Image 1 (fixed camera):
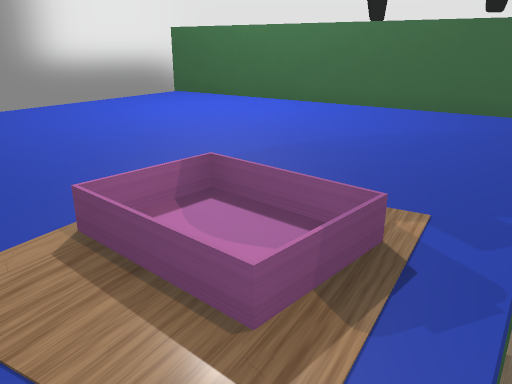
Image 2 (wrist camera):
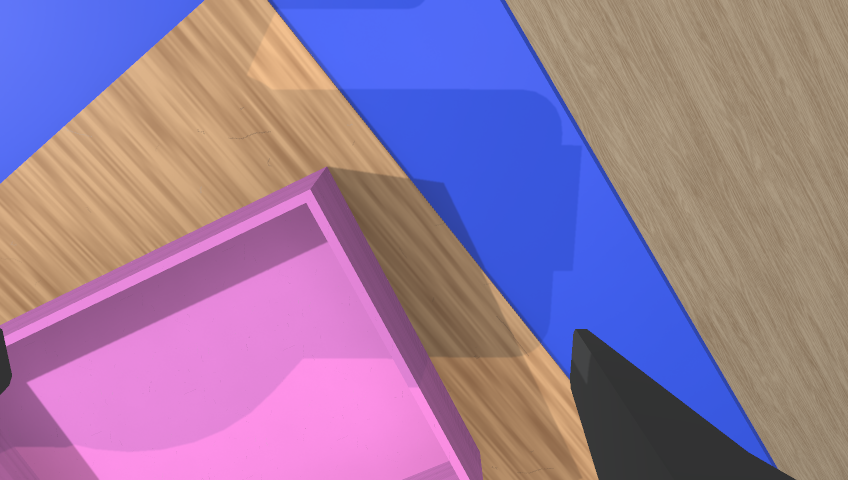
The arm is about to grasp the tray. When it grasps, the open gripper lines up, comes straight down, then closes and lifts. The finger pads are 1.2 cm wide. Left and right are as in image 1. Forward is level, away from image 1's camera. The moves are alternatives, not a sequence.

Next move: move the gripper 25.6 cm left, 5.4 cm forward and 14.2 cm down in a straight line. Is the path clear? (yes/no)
no

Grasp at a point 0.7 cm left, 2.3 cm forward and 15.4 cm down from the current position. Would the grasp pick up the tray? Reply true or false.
false

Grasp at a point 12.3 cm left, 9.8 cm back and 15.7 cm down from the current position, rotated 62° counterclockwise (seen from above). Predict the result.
A finger catches its edge, and pushes it aside.
